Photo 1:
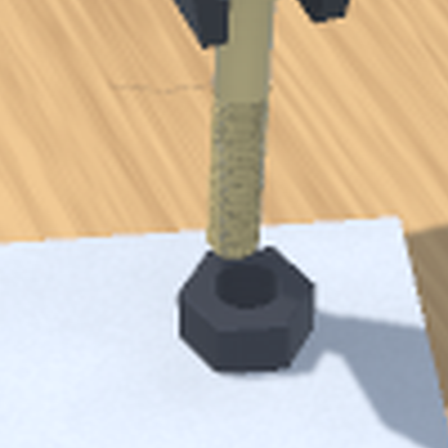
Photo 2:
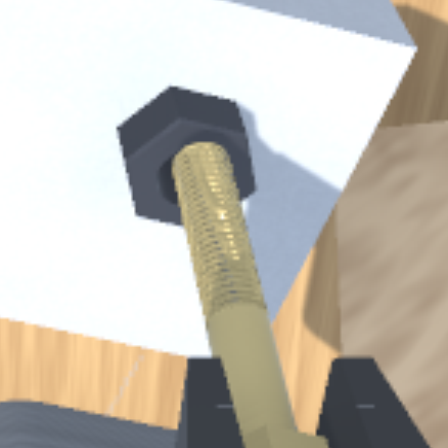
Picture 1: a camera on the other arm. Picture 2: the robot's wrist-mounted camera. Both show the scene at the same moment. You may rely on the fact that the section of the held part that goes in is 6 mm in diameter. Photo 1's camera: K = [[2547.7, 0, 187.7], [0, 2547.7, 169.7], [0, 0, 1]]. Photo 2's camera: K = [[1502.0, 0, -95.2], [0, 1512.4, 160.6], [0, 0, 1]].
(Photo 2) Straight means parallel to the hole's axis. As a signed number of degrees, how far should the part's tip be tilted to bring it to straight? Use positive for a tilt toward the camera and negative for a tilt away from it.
-6°
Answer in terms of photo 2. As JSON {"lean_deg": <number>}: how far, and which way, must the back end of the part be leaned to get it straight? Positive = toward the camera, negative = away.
{"lean_deg": 6}
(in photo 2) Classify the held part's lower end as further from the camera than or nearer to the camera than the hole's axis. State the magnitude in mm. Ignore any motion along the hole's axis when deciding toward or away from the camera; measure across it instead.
Nearer, 4 mm
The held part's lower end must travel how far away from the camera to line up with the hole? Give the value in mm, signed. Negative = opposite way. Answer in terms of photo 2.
4
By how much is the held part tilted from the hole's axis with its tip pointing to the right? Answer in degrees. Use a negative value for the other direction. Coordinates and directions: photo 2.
2
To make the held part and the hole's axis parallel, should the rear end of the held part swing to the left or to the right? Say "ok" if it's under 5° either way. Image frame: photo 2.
ok
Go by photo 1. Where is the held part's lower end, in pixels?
[233, 240]
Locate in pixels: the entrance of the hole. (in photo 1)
[246, 285]
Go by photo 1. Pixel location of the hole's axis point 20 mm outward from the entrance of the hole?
[247, 142]
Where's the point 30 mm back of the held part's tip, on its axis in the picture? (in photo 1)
[244, 36]
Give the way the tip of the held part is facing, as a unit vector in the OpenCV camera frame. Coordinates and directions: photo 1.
[-0.02, 0.71, 0.70]
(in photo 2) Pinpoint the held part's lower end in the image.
[200, 162]
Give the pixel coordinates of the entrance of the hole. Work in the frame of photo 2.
[191, 178]
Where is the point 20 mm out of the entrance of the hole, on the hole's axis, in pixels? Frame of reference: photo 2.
[224, 298]
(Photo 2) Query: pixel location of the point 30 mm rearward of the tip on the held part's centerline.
[251, 384]
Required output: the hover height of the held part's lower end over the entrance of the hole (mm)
3 mm
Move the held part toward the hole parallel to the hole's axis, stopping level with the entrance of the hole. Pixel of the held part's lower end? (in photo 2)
[195, 145]
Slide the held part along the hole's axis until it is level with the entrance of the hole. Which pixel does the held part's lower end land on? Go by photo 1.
[233, 262]
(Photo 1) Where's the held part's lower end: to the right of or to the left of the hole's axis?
Left
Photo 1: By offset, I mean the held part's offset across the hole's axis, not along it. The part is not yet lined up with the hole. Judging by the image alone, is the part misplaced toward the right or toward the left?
Toward the left
